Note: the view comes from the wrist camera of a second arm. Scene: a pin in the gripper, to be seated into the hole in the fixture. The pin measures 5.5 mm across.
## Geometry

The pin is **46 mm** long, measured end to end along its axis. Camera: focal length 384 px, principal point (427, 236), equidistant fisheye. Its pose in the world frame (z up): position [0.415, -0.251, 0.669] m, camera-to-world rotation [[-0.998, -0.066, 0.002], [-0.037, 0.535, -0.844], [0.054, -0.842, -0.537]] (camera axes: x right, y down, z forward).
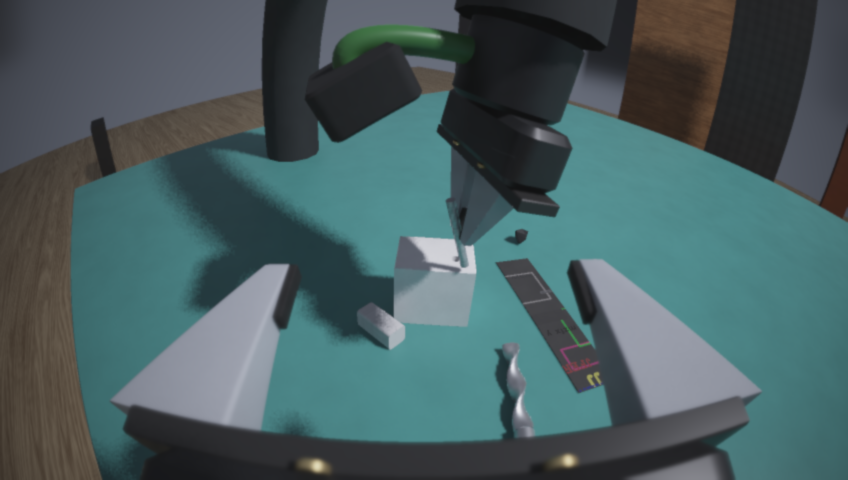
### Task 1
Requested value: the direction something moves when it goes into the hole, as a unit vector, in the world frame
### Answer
[0.00, 0.00, -1.00]
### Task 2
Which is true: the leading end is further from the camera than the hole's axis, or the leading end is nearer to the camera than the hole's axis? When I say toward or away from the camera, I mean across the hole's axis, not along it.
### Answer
nearer
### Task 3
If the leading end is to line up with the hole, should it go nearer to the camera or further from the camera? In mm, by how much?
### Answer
further, 12.1 mm
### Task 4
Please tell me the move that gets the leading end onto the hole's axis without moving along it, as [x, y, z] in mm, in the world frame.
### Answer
[4.5, -12.7, 0.0]
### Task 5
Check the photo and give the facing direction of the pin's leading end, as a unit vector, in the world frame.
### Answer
[-0.27, -0.04, -0.96]
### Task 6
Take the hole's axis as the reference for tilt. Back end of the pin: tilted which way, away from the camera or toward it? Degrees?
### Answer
Toward the camera, 4.3°
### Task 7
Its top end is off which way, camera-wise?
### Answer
Toward the camera.
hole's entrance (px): (456, 258)
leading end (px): (464, 265)
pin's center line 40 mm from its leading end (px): (452, 209)
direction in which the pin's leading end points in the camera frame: [0.22, 0.80, 0.55]
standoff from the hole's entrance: 4.7 mm
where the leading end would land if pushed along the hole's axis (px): (463, 271)
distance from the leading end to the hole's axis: 13.4 mm
